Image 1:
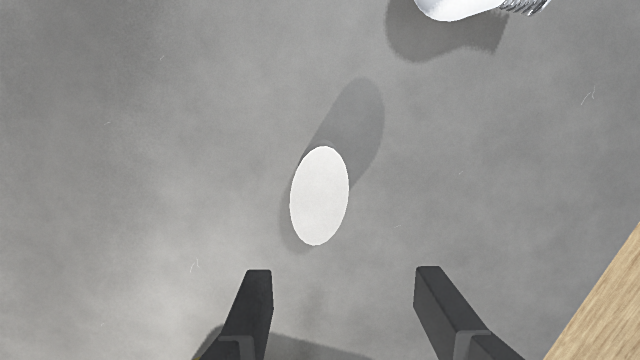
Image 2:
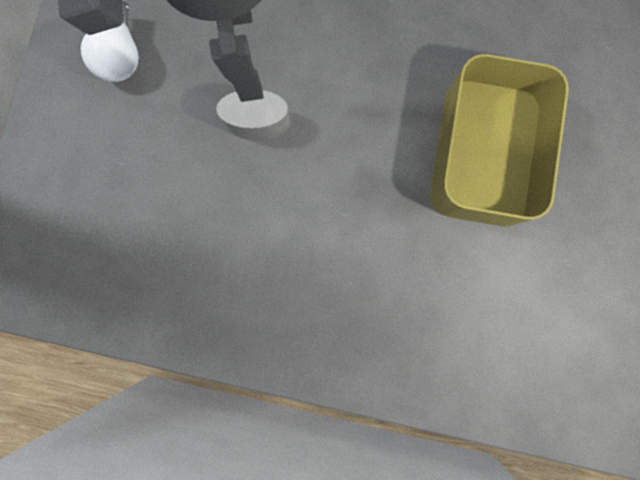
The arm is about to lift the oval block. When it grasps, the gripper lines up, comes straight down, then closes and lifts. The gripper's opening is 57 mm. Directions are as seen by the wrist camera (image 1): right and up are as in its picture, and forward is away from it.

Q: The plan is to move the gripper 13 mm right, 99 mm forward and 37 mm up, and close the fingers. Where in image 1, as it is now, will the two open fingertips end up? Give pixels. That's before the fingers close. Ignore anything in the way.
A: [311, 189] and [387, 188]

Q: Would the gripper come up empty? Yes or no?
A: Yes
